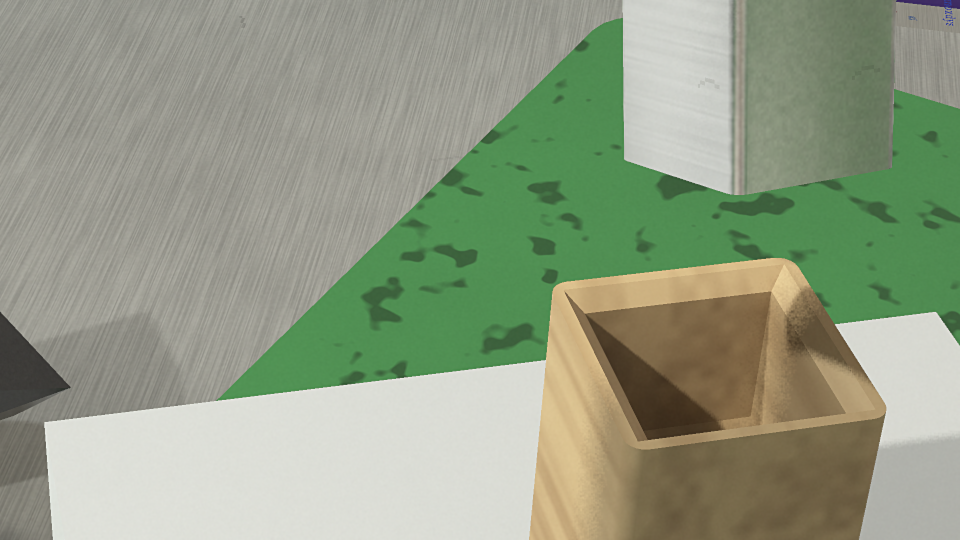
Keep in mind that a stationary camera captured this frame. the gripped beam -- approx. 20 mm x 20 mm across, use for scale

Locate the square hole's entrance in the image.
[715, 348]
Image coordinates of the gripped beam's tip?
[756, 162]
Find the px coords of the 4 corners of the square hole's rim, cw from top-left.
[586, 298], [773, 276], [850, 399], [650, 426]
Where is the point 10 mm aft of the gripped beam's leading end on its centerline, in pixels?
[757, 64]
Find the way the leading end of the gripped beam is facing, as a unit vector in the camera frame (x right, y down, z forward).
[0.03, 0.96, 0.27]
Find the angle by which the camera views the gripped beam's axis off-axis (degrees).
77
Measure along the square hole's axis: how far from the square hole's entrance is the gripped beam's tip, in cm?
2.12 cm
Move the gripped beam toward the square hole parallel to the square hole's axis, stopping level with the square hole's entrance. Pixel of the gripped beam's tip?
[730, 329]
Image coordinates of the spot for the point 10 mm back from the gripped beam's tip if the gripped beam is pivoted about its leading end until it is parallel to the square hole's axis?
[769, 77]
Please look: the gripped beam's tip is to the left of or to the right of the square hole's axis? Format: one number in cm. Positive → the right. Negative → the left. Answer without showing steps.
0.13
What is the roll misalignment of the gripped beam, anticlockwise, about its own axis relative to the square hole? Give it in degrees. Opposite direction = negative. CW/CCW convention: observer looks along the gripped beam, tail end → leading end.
15
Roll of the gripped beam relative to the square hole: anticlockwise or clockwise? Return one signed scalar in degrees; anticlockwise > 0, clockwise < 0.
15
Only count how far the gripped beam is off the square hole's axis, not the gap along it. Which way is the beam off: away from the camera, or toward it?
away
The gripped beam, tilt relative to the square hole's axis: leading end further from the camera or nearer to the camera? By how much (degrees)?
19 deg nearer
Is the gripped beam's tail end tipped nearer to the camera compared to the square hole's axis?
No
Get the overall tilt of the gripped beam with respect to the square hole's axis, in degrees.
21
